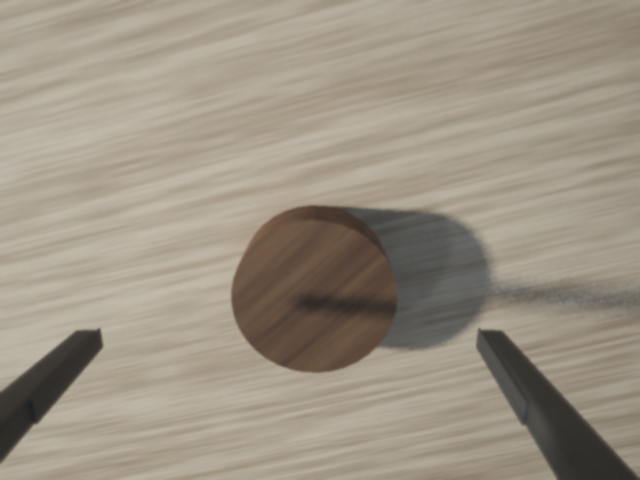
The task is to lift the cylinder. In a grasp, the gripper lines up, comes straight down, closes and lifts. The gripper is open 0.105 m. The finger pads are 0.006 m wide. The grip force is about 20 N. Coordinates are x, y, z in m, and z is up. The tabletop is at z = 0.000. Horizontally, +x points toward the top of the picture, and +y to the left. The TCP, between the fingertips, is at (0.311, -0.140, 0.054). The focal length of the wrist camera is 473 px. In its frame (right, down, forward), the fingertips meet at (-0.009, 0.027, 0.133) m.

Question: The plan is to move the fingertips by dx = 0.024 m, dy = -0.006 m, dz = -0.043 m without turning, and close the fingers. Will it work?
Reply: No.

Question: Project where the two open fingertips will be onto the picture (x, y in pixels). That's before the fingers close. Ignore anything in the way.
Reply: (163, 215) and (462, 214)

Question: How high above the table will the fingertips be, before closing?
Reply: 0.011 m
